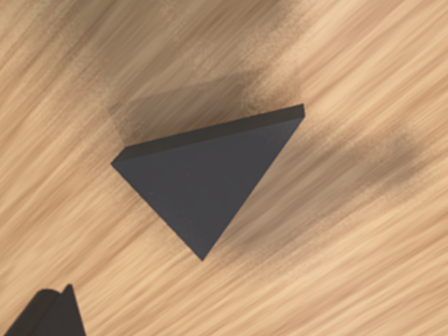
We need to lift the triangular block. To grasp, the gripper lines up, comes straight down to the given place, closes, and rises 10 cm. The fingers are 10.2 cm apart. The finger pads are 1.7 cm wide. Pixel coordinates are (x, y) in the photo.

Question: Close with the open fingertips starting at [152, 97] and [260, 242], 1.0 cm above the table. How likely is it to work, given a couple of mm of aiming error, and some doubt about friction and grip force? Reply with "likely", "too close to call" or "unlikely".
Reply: likely
